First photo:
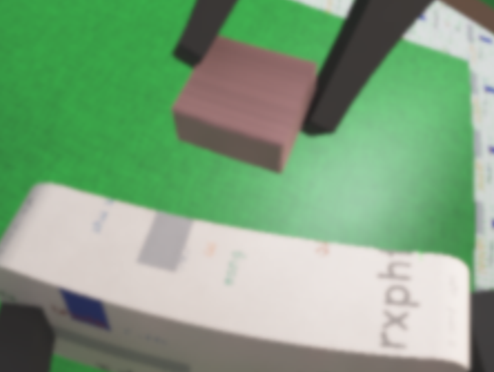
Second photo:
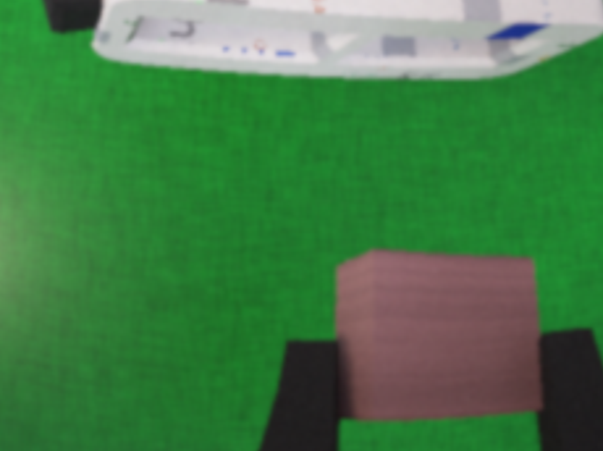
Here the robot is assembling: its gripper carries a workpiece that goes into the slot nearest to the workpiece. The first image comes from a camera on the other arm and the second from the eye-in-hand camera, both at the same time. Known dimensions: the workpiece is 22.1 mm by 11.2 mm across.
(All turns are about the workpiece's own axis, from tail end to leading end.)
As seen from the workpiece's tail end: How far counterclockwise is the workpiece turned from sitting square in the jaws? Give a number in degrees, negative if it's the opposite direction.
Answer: -25

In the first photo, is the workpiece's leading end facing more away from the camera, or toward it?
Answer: toward

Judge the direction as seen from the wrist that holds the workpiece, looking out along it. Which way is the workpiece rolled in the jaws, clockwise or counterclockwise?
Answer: clockwise
